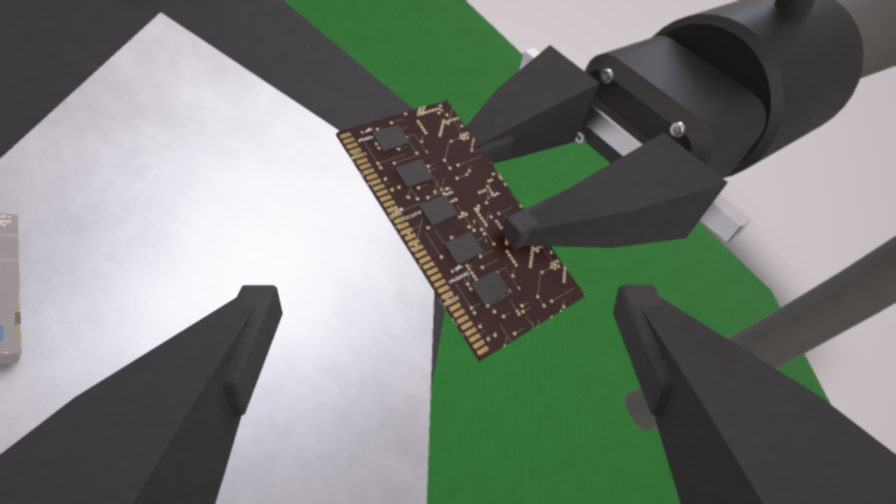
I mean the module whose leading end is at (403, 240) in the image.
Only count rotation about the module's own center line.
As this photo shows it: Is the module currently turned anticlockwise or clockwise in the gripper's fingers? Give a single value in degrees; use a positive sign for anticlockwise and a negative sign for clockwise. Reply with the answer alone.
-14

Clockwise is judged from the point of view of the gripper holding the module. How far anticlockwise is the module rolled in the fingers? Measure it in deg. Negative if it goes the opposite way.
14
